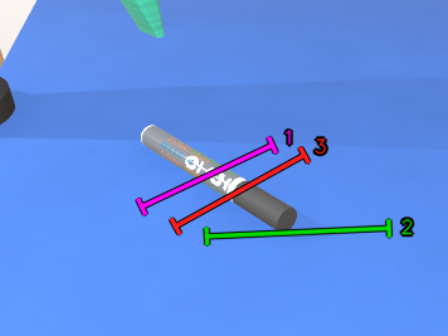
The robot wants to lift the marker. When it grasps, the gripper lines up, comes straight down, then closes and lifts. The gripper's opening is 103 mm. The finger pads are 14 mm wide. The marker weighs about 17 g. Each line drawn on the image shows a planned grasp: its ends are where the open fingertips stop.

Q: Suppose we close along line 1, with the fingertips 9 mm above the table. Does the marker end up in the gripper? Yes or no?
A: Yes
